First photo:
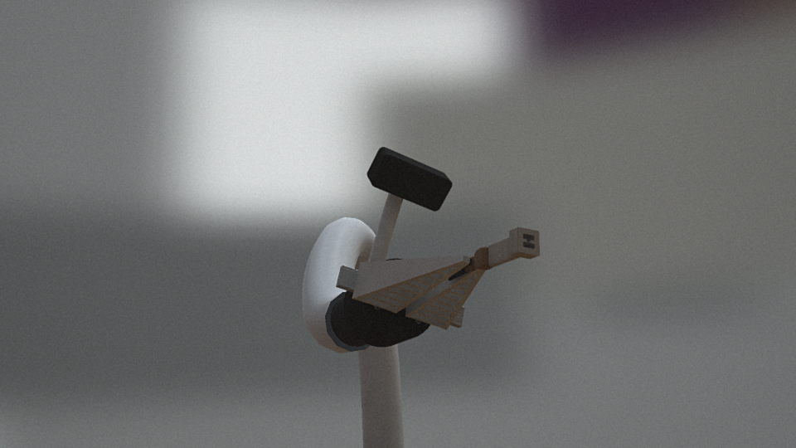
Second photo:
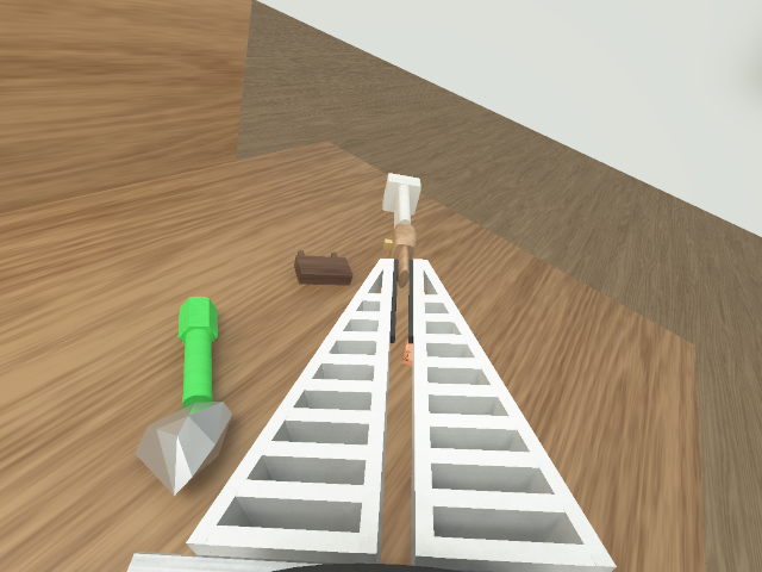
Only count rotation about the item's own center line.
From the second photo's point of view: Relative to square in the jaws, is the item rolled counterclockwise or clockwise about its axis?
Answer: clockwise
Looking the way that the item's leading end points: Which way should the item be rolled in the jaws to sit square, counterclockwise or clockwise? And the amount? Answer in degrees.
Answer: 11° counterclockwise
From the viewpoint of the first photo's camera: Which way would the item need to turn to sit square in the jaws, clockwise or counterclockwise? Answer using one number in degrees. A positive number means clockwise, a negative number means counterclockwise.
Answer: +11
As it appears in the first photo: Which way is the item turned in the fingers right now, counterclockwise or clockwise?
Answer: counterclockwise
